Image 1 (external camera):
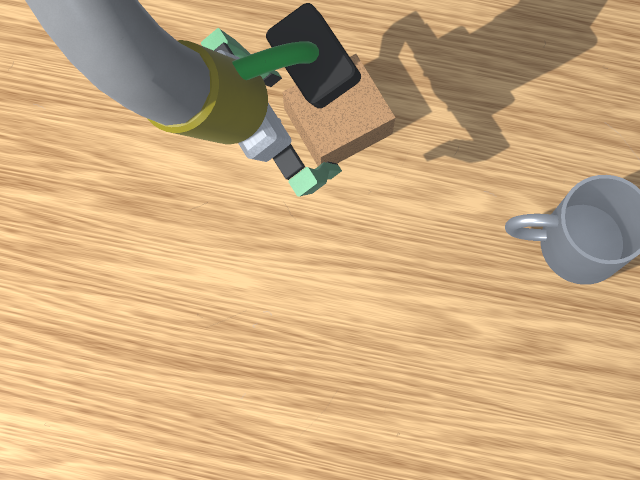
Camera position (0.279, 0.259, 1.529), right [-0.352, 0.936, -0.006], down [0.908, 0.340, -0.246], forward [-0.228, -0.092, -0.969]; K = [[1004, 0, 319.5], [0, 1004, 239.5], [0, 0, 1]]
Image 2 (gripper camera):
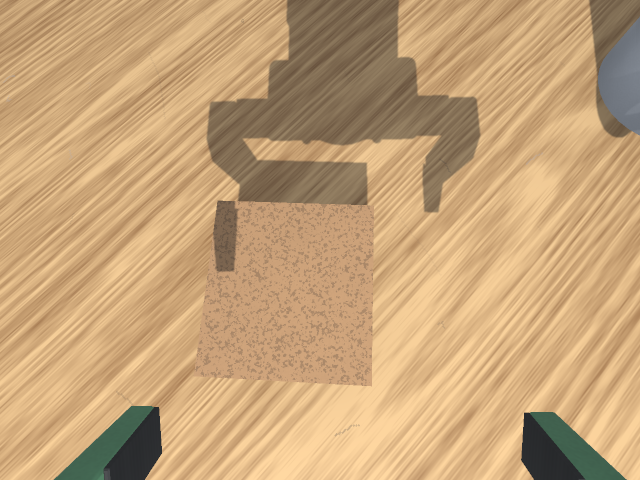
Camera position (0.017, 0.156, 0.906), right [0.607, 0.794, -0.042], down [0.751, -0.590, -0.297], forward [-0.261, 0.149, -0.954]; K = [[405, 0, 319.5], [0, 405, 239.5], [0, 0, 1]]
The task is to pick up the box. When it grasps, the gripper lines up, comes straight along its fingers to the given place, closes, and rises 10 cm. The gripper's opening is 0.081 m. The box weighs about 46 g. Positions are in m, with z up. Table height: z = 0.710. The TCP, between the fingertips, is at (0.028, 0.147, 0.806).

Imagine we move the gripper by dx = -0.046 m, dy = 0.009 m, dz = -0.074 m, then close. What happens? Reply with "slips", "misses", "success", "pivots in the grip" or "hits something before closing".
success
